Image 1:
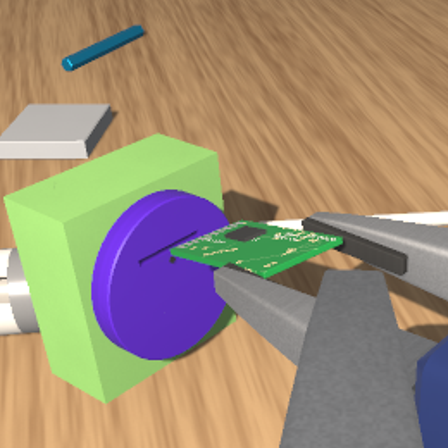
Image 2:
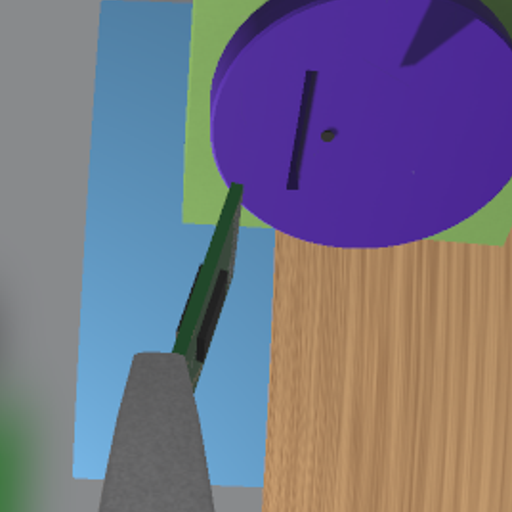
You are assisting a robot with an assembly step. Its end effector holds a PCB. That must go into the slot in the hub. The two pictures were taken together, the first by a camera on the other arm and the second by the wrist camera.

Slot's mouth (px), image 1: (170,247)
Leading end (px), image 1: (207,237)
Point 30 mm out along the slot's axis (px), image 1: (247,279)
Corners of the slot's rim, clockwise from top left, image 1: (138,260), (198,229), (199,235), (139,267)
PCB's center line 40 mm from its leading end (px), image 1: (292,255)
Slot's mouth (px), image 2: (302,133)
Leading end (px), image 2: (232,231)
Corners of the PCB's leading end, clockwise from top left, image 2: (232,180), (244,184), (233,275), (223,272)
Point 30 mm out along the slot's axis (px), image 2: (319,282)
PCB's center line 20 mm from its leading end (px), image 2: (189,360)
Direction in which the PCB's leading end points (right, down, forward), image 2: [0.31, -0.87, 0.39]
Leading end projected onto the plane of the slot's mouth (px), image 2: (230,142)
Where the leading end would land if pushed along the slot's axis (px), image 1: (157,217)
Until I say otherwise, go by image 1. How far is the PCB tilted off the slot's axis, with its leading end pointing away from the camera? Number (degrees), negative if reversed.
19
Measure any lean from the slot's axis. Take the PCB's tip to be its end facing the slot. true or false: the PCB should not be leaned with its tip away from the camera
true
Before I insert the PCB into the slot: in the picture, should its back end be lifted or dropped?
Dropped
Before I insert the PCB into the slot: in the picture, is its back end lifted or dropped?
Lifted
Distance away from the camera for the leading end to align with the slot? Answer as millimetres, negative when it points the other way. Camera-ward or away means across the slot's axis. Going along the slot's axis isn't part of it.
8.7
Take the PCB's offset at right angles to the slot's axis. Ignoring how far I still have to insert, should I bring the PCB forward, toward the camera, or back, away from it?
I should bring it back.
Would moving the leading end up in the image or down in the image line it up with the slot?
Down
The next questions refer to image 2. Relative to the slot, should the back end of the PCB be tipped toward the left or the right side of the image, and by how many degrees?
Toward the right side, 17 degrees
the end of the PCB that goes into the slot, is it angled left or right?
right
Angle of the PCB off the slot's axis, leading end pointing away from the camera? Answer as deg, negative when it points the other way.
-10
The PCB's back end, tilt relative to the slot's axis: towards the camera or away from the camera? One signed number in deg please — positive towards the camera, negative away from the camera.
-10
